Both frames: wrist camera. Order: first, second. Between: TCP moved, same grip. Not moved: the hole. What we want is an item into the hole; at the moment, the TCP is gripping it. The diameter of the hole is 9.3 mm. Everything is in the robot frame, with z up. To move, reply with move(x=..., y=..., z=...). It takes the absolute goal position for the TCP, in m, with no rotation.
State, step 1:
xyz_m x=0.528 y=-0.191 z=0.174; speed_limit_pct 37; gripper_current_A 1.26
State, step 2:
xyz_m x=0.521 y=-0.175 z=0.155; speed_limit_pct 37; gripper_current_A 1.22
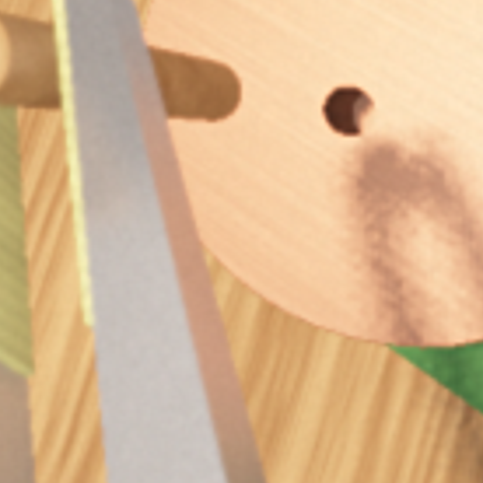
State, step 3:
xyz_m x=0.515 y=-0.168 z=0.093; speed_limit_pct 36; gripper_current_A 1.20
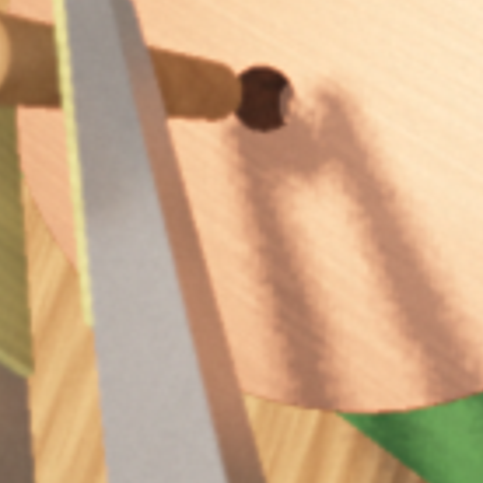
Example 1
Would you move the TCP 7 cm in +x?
move(x=0.585, y=-0.168, z=0.093)
